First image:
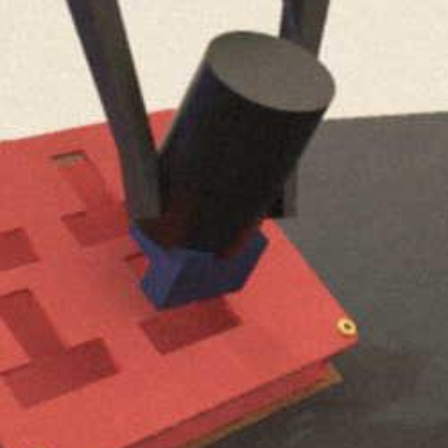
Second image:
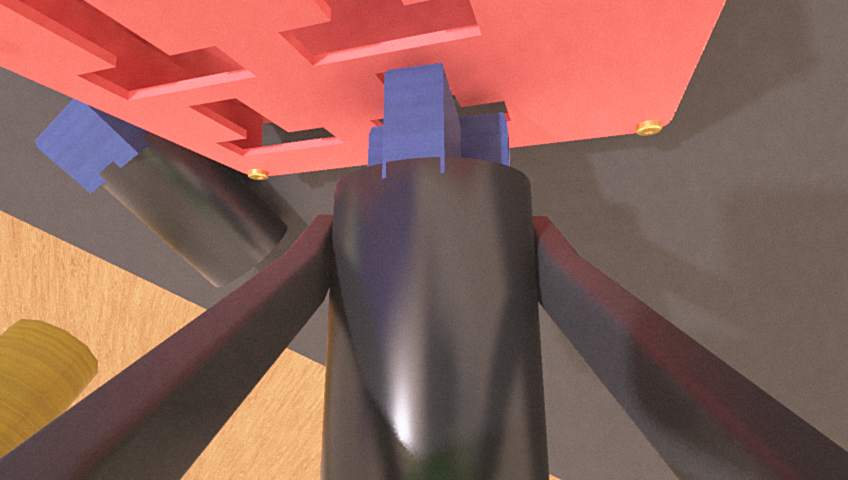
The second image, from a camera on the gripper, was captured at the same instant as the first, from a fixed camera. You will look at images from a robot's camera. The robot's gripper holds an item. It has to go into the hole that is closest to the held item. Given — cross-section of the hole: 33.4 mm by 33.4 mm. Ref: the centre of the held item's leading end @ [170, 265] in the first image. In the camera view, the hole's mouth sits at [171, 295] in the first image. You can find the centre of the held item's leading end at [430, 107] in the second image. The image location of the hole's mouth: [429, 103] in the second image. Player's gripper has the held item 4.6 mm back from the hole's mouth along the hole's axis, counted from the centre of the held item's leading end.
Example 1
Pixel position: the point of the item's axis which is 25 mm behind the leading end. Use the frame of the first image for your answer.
[202, 204]
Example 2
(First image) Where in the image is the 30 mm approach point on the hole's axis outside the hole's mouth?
[215, 232]
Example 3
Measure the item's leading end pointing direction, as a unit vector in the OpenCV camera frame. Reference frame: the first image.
[-0.47, 0.69, 0.55]
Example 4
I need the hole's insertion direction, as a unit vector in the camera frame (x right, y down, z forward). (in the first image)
[-0.53, 0.60, 0.60]
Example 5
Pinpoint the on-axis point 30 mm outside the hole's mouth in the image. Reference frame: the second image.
[431, 230]
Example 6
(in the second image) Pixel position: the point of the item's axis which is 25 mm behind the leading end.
[431, 218]
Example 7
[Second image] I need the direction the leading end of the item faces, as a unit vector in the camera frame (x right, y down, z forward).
[0.00, -0.96, 0.27]
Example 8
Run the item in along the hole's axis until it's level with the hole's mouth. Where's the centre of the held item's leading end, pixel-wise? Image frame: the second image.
[430, 87]
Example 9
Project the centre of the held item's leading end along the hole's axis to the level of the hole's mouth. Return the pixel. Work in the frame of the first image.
[163, 274]
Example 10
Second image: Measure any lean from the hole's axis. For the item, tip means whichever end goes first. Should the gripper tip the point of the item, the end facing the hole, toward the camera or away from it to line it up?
Toward the camera
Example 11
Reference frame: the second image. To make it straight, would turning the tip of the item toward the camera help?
Yes
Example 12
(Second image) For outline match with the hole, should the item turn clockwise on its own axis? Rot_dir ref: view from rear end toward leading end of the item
no
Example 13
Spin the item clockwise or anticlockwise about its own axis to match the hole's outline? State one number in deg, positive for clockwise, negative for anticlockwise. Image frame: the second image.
-4.9
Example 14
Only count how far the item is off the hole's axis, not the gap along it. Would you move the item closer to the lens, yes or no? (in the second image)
No
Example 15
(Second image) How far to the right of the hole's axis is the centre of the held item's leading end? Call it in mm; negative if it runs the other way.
0.3
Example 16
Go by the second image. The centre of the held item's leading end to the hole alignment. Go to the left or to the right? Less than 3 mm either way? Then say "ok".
ok
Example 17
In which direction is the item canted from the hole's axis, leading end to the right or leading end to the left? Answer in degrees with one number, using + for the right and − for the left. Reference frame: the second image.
0.7
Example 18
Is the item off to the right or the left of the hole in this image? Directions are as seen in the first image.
The left
